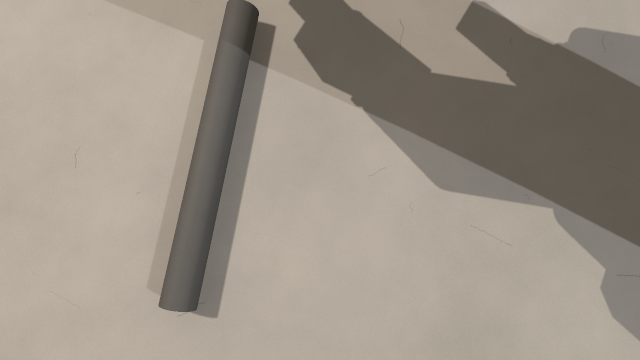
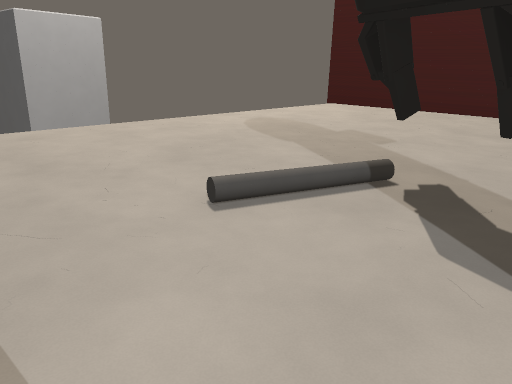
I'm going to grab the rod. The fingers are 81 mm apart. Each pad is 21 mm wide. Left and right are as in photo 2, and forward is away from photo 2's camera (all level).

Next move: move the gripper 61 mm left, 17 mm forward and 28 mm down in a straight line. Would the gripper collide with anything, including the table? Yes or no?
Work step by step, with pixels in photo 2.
Path of the gripper's tip: (455, 121) to (362, 152)
Height above the table: 50 mm to 22 mm
Nothing is in the way.
Answer: No
